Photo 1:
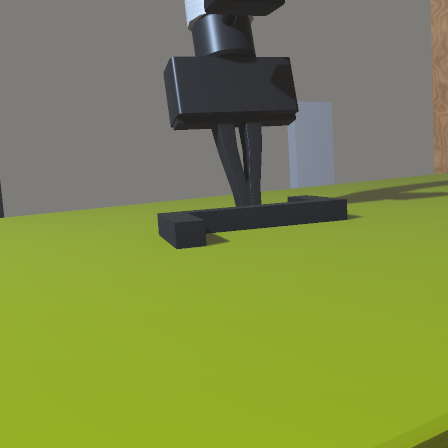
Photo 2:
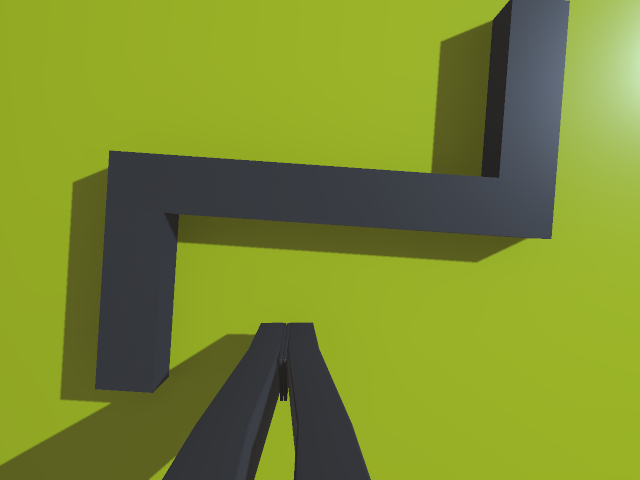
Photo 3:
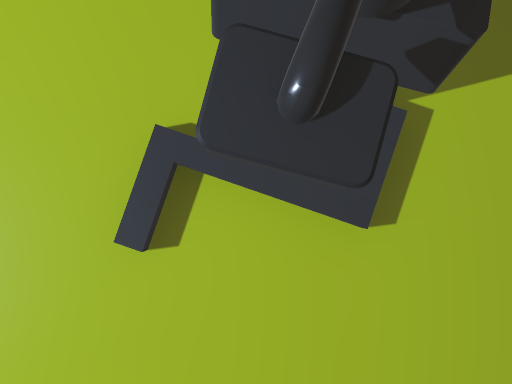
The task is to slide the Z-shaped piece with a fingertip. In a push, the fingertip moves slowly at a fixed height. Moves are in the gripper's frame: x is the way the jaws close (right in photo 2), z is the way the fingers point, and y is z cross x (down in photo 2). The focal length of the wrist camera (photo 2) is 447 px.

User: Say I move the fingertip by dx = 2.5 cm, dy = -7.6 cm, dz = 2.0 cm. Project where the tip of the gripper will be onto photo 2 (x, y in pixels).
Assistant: [354, 127]

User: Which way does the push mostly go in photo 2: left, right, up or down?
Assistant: up

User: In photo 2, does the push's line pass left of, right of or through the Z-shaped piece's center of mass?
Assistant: Through it

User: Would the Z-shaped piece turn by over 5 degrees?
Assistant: No
